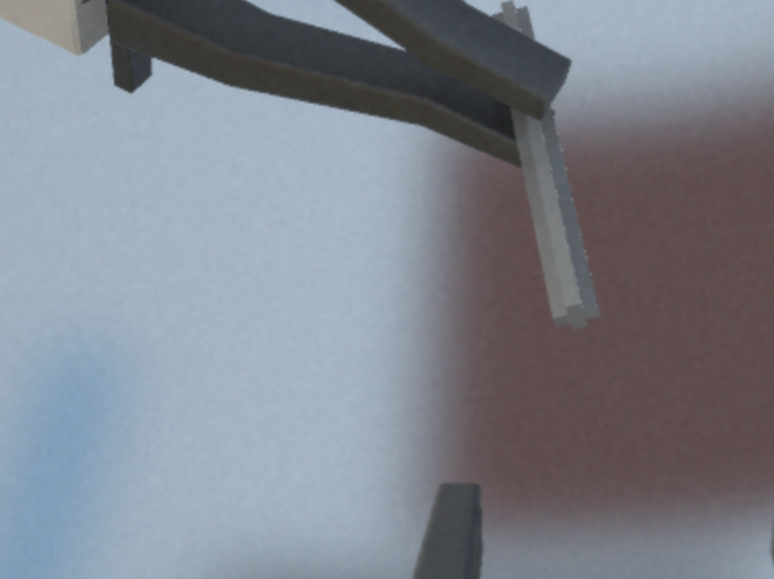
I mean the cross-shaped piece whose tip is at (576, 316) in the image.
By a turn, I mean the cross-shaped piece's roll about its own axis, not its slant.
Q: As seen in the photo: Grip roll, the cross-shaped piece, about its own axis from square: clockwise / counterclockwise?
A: Counterclockwise

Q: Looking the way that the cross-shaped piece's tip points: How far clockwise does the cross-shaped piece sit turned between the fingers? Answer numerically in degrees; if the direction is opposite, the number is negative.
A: +23
